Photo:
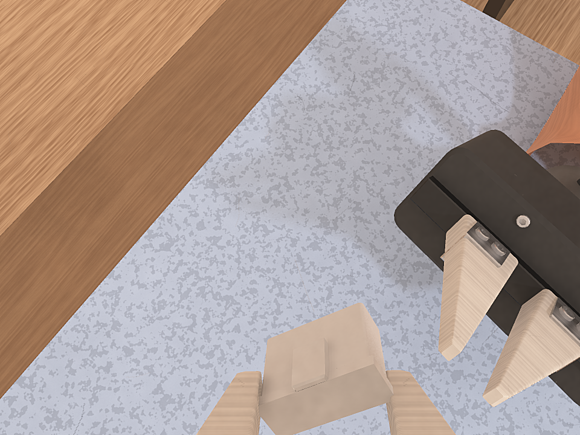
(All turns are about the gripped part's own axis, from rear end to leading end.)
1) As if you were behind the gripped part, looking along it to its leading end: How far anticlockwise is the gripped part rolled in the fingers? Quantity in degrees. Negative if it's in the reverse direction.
26.3
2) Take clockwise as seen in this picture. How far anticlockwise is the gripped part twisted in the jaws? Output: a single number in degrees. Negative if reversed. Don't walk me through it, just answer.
26.3
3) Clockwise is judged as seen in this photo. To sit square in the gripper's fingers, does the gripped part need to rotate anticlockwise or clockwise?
Clockwise
